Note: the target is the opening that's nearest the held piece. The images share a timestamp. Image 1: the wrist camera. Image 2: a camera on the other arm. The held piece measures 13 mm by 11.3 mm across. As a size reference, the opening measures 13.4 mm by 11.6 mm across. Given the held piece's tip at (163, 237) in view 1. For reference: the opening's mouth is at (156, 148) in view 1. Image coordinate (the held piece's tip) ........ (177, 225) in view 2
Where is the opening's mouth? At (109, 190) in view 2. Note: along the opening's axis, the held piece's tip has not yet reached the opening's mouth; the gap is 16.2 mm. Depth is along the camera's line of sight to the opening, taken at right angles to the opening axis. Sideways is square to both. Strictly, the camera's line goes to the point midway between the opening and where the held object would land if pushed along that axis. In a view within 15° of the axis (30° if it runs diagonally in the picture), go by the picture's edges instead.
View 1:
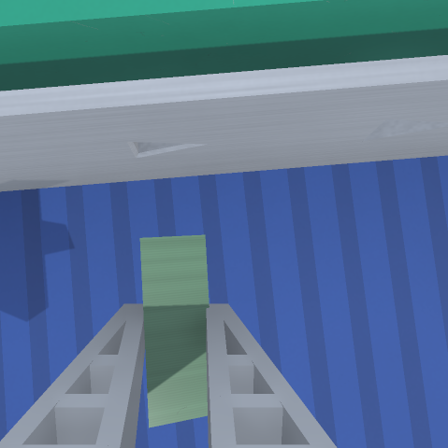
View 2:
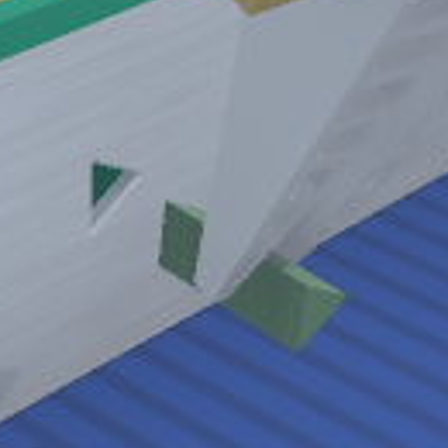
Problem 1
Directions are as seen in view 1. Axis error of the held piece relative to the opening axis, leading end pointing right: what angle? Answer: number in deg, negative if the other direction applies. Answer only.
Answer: +1.3
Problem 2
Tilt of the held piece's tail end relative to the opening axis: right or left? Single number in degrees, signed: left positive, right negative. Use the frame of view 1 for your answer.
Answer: +1.3
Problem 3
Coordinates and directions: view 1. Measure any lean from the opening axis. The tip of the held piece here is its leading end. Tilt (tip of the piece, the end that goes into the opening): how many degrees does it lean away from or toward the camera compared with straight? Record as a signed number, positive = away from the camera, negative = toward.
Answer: -3.3°
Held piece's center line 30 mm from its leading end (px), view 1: (171, 408)
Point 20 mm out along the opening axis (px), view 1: (164, 258)
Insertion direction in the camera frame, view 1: [-0.08, -0.99, 0.14]
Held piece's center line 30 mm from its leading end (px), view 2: (310, 307)
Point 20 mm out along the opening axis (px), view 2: (194, 233)
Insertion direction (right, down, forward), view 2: [-0.70, -0.32, 0.64]
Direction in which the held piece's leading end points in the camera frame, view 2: [-0.68, -0.37, 0.63]
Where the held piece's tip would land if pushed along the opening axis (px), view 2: (109, 190)
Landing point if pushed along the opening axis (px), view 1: (156, 148)
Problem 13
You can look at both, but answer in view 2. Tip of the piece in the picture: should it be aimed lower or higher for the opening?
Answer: lower
